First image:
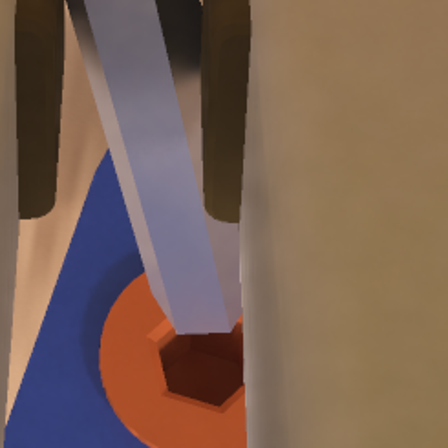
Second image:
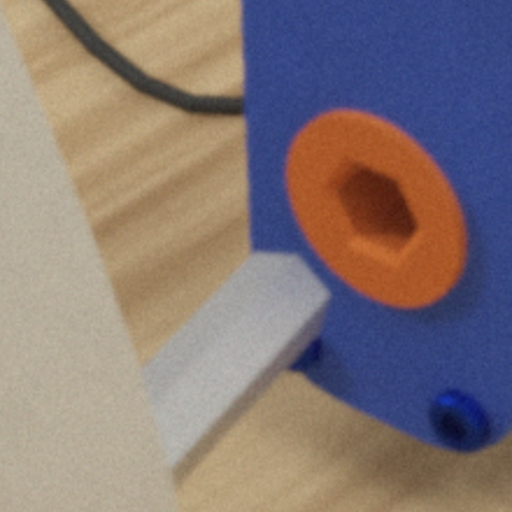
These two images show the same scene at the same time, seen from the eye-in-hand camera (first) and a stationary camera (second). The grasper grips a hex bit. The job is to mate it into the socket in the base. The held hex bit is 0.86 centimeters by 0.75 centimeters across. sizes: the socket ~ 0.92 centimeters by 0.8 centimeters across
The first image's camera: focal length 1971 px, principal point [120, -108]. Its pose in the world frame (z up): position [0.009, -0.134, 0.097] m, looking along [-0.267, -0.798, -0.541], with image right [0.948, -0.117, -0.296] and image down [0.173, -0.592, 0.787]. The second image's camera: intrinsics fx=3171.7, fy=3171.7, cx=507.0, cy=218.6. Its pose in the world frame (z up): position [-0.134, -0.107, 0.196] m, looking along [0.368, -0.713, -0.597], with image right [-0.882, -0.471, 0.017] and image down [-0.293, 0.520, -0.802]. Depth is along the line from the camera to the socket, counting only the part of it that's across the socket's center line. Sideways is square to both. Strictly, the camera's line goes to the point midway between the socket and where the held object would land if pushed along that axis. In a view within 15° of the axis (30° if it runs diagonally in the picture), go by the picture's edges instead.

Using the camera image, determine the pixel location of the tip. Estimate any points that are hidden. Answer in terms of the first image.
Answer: [204, 293]
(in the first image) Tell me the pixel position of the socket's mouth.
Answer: [206, 353]
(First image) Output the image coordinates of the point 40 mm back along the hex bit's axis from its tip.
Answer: [141, 35]
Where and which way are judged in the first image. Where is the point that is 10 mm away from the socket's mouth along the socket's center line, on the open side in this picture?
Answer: [211, 309]
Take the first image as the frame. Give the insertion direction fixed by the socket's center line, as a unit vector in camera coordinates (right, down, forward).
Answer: [0.00, 0.57, 0.82]
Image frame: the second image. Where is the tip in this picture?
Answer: [290, 288]
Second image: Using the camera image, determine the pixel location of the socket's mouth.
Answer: [371, 213]
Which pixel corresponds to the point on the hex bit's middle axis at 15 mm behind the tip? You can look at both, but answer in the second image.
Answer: [196, 388]
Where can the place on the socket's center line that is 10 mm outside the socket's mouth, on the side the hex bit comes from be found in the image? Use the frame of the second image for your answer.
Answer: [299, 269]
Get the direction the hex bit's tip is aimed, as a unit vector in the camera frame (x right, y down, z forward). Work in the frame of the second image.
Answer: [0.45, -0.52, 0.72]
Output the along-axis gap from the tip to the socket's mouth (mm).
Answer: 12.2 mm
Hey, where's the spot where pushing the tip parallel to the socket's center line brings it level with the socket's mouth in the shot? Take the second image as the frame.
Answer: [378, 218]
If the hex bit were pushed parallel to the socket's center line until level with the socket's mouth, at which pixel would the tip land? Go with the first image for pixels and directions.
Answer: [199, 348]
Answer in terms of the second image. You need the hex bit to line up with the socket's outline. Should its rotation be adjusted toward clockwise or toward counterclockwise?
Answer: It should be adjusted toward clockwise.
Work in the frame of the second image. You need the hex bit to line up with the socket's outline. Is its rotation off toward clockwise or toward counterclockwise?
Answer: It's off toward counterclockwise.
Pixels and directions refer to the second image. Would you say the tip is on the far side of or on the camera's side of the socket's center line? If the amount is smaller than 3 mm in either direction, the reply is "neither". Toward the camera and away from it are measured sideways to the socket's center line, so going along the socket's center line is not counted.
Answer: neither
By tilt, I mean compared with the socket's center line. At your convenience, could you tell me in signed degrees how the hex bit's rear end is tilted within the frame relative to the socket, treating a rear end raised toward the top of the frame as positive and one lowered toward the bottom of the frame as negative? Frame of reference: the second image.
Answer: -6.2°
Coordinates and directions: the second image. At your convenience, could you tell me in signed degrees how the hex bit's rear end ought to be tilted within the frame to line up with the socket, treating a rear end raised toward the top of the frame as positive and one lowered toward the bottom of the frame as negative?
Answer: +6.2°
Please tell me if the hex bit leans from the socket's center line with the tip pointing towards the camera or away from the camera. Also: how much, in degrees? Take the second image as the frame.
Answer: away, 5.7°
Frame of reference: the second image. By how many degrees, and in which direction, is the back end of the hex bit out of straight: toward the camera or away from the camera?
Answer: 5.7°, toward the camera
